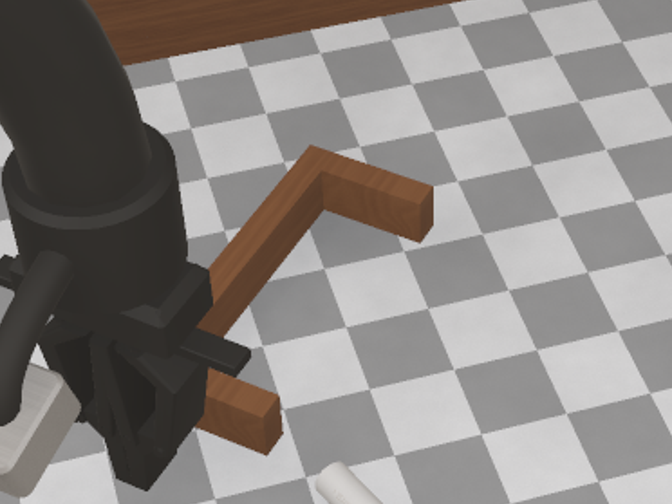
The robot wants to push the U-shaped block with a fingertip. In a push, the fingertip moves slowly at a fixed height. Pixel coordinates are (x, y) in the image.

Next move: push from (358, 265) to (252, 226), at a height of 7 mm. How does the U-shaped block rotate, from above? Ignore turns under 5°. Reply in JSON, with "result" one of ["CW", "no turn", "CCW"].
{"result": "CCW"}
